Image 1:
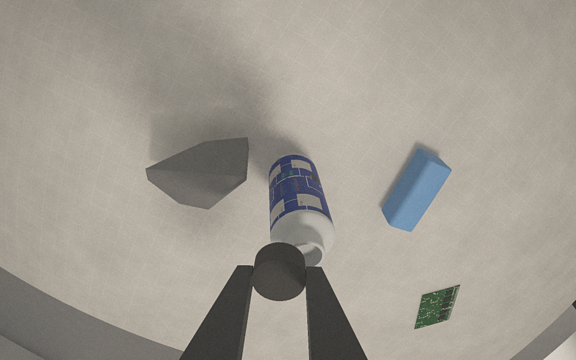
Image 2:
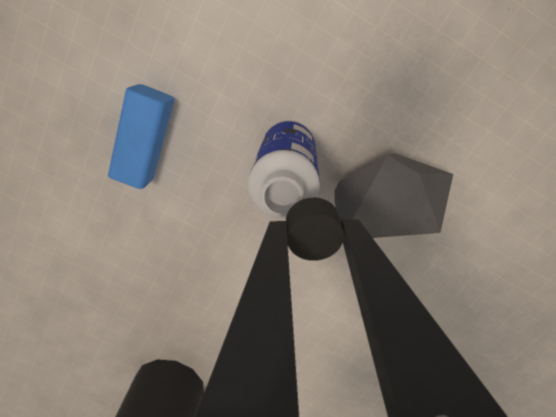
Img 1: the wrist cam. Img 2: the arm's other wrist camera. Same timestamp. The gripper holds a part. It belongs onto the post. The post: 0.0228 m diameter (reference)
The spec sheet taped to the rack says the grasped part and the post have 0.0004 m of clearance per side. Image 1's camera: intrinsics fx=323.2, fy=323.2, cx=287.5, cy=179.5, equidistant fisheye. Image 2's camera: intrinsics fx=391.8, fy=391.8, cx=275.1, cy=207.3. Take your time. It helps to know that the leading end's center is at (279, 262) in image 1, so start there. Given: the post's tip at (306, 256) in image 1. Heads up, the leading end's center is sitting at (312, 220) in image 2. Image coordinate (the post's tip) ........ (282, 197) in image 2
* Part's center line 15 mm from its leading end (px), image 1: (278, 280)
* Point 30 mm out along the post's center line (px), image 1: (312, 296)
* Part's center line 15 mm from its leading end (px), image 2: (315, 237)
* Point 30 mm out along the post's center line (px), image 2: (278, 222)
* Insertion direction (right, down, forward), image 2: [0.07, -0.41, 0.91]
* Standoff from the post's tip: 11.8 mm
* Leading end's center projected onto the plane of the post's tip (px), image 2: (311, 210)
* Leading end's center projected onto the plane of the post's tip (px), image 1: (278, 248)

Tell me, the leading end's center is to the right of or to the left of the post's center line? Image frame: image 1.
Left

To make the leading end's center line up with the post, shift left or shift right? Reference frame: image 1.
Right

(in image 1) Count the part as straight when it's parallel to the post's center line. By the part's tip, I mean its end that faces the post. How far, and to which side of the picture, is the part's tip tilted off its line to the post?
4° to the right

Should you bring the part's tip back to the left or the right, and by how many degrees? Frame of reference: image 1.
The left, 4°

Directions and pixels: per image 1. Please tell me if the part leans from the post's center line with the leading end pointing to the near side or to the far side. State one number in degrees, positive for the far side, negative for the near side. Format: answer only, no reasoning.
8

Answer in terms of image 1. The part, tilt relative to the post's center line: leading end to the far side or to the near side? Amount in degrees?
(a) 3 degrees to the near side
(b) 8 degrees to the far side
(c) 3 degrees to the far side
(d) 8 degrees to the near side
b

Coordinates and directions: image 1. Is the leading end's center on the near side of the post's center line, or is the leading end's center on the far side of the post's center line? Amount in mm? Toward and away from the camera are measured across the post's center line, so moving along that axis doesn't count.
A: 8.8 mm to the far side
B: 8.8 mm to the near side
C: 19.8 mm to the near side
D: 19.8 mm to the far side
B

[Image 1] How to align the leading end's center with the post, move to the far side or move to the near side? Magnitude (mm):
Far side, 8.8 mm
